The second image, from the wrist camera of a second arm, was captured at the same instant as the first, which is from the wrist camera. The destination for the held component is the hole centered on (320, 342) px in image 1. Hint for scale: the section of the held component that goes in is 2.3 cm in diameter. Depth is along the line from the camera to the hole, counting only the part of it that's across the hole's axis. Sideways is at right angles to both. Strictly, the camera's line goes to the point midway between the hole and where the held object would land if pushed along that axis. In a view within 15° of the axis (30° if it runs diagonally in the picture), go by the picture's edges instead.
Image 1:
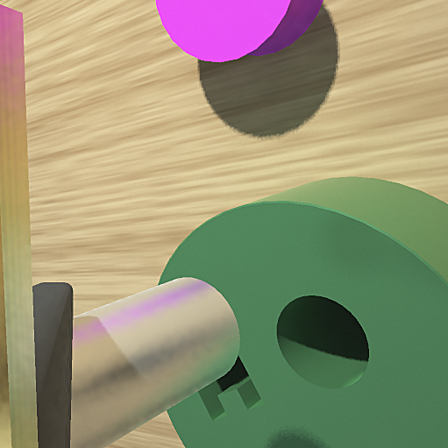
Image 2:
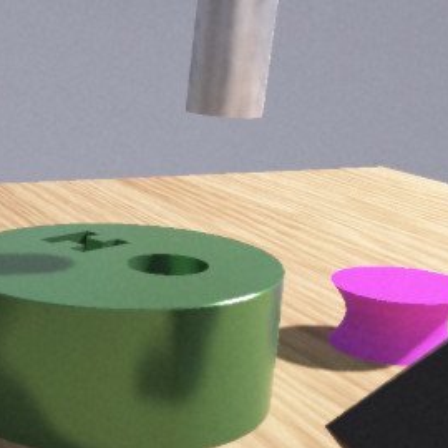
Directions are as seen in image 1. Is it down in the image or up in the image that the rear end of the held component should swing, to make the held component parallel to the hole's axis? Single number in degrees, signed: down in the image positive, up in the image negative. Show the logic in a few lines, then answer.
Leading end at (194, 328)
30 mm back along its center line: (98, 374)
If it were straight, that would be at (98, 381)
The difference has a component of 5.3 px up in the image
At about 5.55 px/mm, that's 5.3 / 5.55 = 1.0 mm
Its rear end leans asin(1.0 / 30) = 2° that way, so its leading end points down in the image
=> 2

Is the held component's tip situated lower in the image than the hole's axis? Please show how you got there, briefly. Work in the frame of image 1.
Leading end at (194, 328), hole at (320, 342)
Gap along the axis ≈ 44.1 mm
Pushed straight in, it lands at (290, 276)
Its miss has a component of 71.9 px up in the image
Scale that way ≈ 3.91 px/mm
Offset = 71.9 / 3.91 = 18.4 mm
=> no

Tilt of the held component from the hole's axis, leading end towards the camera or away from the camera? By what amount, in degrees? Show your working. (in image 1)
Leading end at (194, 328)
30 mm back along its center line: (98, 374)
If it were straight, that would be at (98, 381)
The difference has a component of 3.3 px towards the camera
At about 3.46 px/mm, that's 3.3 / 3.46 = 1.0 mm
Its rear end leans asin(1.0 / 30) = 2° that way, so its leading end points away from the camera
=> 2° away
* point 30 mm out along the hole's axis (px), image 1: (263, 386)
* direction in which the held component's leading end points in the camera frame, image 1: [0.68, -0.14, 0.72]
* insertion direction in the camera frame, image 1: [0.68, -0.18, 0.71]
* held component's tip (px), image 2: (223, 113)
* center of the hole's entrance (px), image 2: (167, 264)
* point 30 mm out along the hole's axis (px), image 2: (173, 165)
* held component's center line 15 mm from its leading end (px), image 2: (229, 60)
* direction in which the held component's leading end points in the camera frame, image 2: [-0.06, 0.92, 0.38]
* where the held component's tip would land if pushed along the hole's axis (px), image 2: (212, 256)
